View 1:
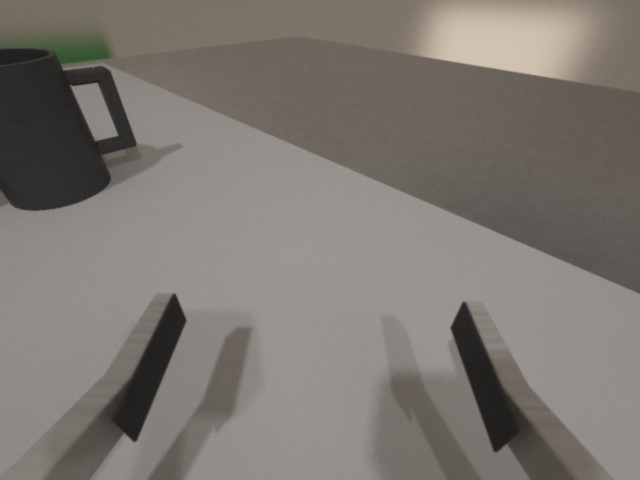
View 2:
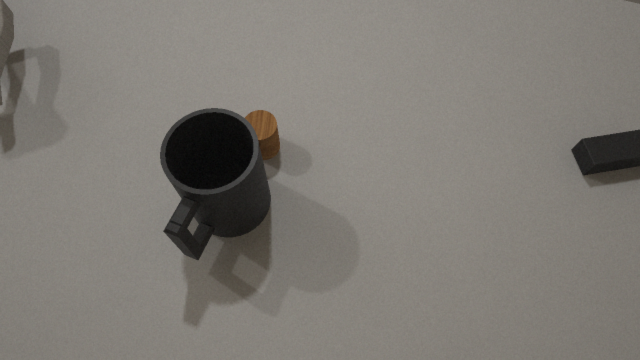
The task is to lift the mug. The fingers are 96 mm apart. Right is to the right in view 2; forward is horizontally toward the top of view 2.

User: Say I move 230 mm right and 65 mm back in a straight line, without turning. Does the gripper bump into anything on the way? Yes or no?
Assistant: Yes
